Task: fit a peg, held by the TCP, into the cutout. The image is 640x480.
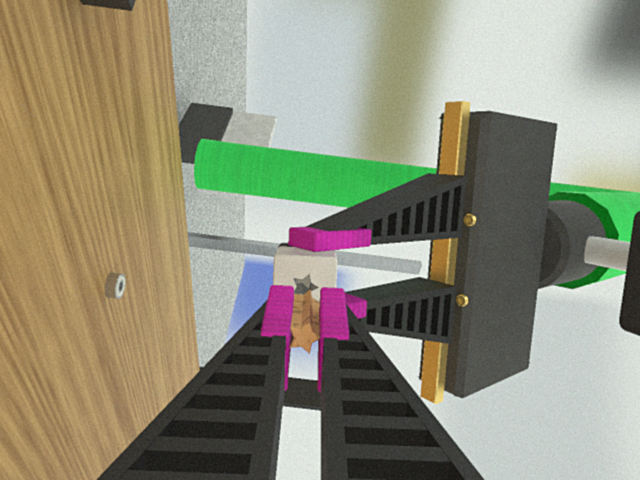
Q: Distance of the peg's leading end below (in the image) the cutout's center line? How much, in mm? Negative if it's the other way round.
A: +2.3
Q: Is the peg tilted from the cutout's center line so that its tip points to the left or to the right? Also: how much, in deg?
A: 0°
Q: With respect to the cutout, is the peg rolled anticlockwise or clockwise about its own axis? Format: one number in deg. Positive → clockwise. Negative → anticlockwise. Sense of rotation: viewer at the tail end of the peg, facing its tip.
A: -2
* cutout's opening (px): (304, 286)
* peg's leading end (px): (306, 301)
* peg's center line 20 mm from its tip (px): (304, 324)
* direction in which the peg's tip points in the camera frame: [-0.01, -0.15, 0.99]
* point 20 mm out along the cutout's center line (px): (303, 305)
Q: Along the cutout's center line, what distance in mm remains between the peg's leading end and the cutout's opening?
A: Can't tell exactly from nearly end-on: about 0 to 16 mm. A side view would help.
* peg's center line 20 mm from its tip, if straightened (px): (304, 324)
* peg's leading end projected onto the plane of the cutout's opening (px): (306, 294)
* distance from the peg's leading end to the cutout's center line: 2.3 mm
